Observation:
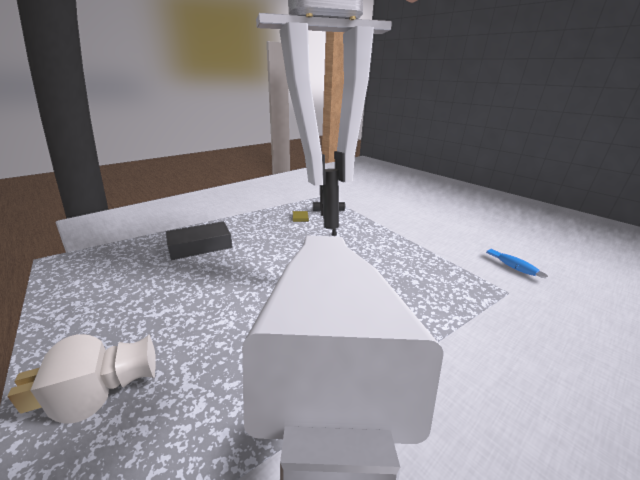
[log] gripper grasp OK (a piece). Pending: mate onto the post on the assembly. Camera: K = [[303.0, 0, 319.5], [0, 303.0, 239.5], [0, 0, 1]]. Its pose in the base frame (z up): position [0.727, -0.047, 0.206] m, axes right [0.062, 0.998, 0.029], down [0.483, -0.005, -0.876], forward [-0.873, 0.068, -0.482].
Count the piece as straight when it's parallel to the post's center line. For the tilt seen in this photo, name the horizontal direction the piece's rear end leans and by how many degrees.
Left, 4°

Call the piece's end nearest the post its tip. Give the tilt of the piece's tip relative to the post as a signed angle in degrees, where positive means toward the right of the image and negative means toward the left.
+4°

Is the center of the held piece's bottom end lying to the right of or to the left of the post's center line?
Left

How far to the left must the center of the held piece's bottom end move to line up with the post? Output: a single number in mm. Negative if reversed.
-3.2

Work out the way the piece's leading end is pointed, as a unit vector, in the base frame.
[0.12, 0.06, -0.99]

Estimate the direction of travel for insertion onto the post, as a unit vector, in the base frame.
[0.00, 0.00, -1.00]

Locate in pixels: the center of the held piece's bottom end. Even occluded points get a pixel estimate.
(331, 226)

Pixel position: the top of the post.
(334, 227)

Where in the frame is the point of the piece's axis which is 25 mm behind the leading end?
(330, 201)

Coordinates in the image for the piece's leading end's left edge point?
(323, 226)

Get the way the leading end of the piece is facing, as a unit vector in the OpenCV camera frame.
[0.04, 0.92, 0.38]

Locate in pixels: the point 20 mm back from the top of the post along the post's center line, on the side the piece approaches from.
(335, 208)

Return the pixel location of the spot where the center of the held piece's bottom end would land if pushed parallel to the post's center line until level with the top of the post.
(331, 227)
